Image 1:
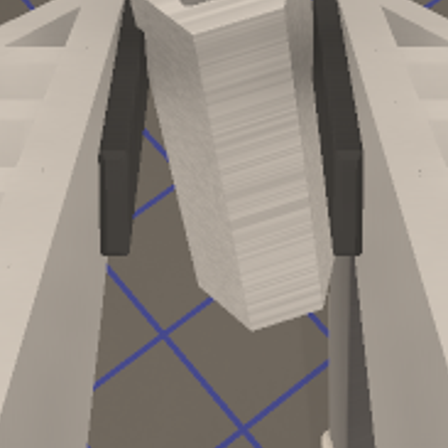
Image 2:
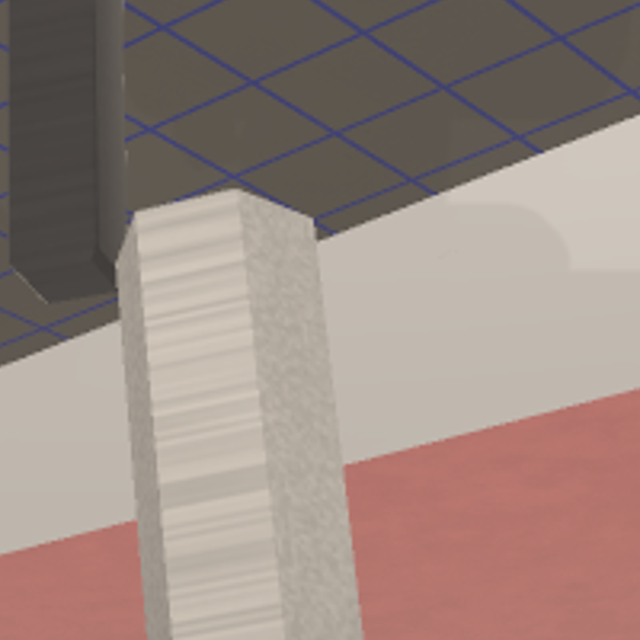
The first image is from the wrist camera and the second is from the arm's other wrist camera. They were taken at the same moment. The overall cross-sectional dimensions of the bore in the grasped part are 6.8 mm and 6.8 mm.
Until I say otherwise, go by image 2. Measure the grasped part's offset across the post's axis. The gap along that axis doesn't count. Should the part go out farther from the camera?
Yes
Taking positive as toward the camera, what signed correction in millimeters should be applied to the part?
-7.6 mm
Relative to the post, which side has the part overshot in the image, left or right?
Right
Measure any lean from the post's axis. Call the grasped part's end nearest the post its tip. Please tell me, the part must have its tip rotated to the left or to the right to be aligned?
To the right.
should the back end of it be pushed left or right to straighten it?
left
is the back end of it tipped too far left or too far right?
right
